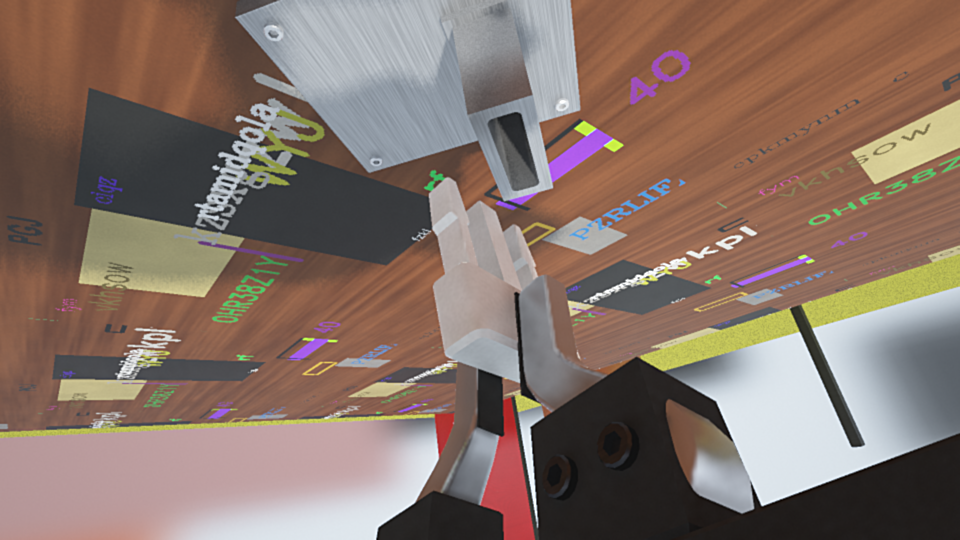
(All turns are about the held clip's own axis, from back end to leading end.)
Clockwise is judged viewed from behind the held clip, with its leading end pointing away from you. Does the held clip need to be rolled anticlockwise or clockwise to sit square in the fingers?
anticlockwise
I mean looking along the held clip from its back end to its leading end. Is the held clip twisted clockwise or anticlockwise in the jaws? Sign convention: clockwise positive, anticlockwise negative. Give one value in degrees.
10.5
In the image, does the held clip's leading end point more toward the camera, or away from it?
away
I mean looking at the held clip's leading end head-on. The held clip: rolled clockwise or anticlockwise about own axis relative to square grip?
anticlockwise
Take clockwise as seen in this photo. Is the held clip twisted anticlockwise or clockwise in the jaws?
clockwise
